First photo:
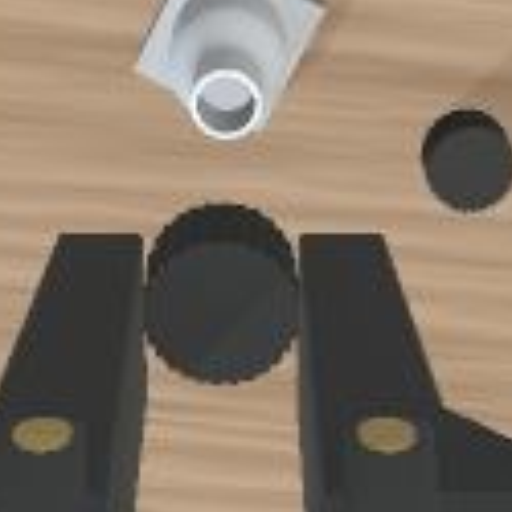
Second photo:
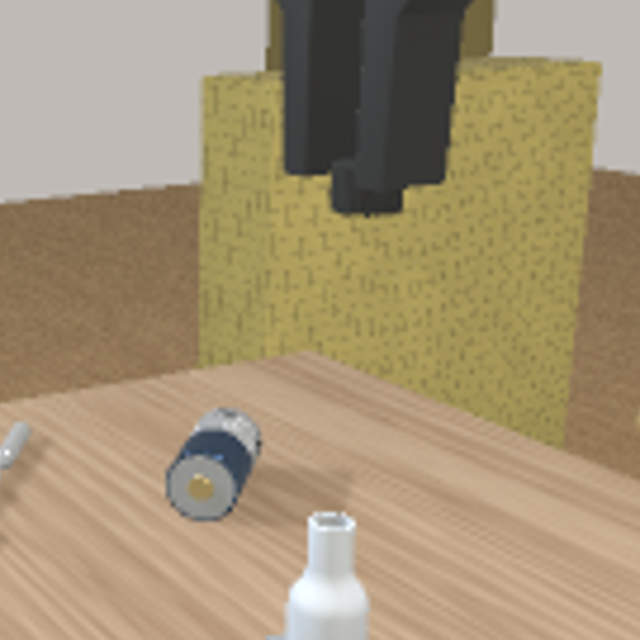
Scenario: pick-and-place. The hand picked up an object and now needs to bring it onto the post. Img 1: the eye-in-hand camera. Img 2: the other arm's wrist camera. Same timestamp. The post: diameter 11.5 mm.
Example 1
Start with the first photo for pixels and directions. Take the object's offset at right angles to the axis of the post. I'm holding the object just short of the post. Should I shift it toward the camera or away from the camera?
I should shift it away from the camera.

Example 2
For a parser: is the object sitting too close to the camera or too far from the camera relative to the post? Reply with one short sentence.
It is too close to the camera.
